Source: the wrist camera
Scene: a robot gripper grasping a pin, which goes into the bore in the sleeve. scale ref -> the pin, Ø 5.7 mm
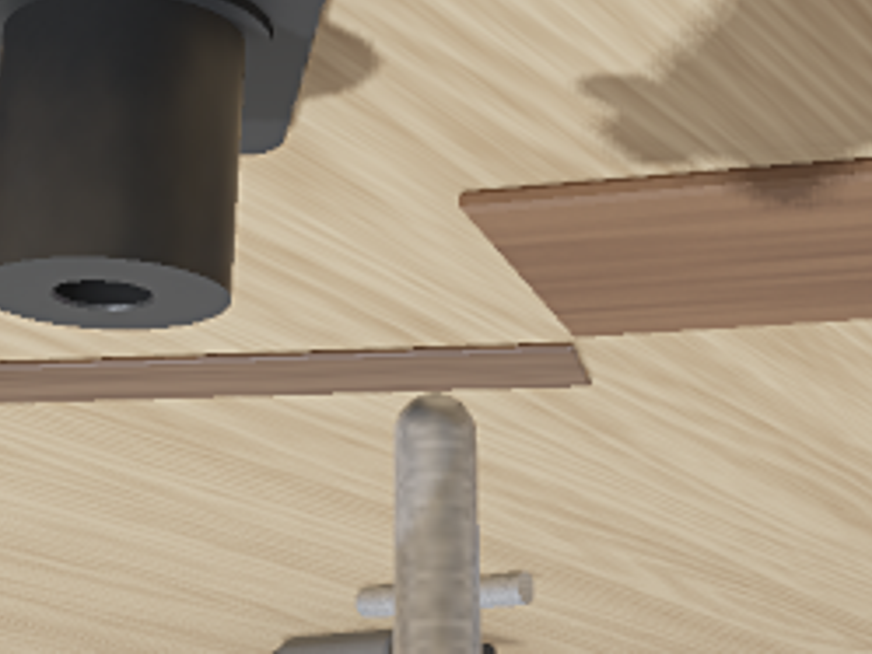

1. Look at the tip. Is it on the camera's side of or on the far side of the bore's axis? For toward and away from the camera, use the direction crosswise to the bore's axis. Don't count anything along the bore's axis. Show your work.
Tip at (434, 393), bore at (102, 295)
Gap along the axis ≈ 6.3 mm
Pushed straight in, it lands at (435, 302)
Its miss has a component of 5.5 px towards the camera
Scale that way ≈ 4.0 px/mm
Offset = 5.5 / 4.0 = 1.4 mm
Answer: Camera's side
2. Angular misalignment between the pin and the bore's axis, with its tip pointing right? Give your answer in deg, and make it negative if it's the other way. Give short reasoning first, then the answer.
Tip at (434, 393)
10 mm back along its center line: (436, 547)
If it were straight, that would be at (433, 546)
The difference has a component of 3.7 px right
At about 15.05 px/mm, that's 3.7 / 15.05 = 0.2 mm
Its tail end leans asin(0.2 / 10) = 1° that way, so its tip points left
Answer: -1
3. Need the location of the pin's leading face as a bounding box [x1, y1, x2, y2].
[415, 390, 453, 397]
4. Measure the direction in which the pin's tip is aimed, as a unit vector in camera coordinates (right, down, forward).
[0.00, -0.90, 0.44]
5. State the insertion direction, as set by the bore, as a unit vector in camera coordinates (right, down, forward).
[0.02, -0.87, 0.49]
